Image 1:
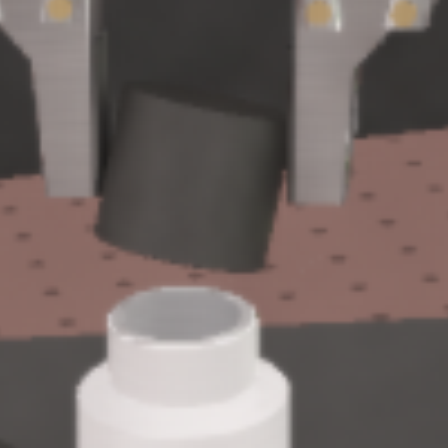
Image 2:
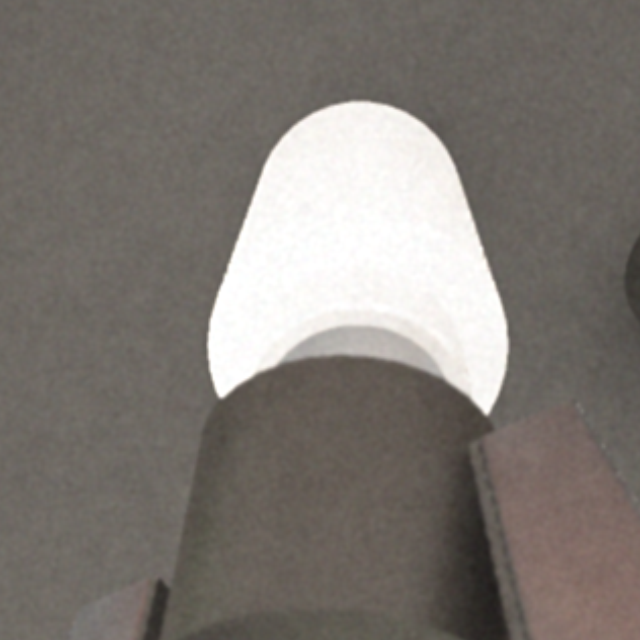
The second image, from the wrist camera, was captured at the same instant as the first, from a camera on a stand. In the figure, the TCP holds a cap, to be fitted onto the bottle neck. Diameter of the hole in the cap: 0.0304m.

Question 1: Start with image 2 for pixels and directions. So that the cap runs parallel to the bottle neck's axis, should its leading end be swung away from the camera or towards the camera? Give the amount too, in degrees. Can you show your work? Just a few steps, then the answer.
If it were straight, the cap would be seen about 31° from end-on
It's seen about 50° from end-on
Its tail end leans 50 - 31 = 19° away from the camera, so its leading end points towards the camera
Answer: Away, 19°
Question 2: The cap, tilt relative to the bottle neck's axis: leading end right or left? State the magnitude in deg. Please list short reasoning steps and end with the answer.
Leading end at (349, 461)
20 mm back along its center line: (339, 620)
If it were straight, that would be at (347, 575)
The difference has a component of 7.8 px left
At about 10.57 px/mm, that's 7.8 / 10.57 = 0.7 mm
Its tail end leans asin(0.7 / 20) = 2° that way, so its leading end points right
Answer: Right, 2°
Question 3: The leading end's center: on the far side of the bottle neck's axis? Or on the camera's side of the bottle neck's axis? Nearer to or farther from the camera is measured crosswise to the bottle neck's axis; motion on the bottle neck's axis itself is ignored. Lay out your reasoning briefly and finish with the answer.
Image 2: leading end at (349, 461), bottle neck at (356, 413)
Image 1: leading end at (178, 251), bottle neck at (181, 315)
Let g be the gap along the axis, d the offset away from image 2's camera, and s the offset to the right in image 2
s ≈ -0.7 mm
In image 2 it looks 5.3 mm out along the axis: 0.48 g + 0.88 d + 0.01 s = 5.3
In image 1 it looks 12.0 mm out along the axis: 0.91 g + 0.33 d + 0.24 s = 12.0
Solving: g = 13.9 mm, d = -1.6 mm
Answer: Camera's side
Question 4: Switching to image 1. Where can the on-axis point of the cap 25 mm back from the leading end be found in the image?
(206, 119)
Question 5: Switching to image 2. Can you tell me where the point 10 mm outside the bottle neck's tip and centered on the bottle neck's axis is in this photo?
(356, 454)
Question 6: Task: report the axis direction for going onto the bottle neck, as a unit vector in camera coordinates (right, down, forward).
[0.03, -0.55, 0.83]
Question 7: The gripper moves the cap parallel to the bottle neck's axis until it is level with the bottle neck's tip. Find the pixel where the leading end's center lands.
(351, 403)
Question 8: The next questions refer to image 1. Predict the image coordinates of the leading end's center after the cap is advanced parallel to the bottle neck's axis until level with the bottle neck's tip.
(180, 318)
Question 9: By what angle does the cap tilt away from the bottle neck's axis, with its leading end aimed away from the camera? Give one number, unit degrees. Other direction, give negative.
-14
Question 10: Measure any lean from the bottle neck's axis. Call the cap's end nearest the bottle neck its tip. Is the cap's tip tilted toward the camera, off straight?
Yes.
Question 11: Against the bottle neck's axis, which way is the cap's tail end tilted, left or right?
Right
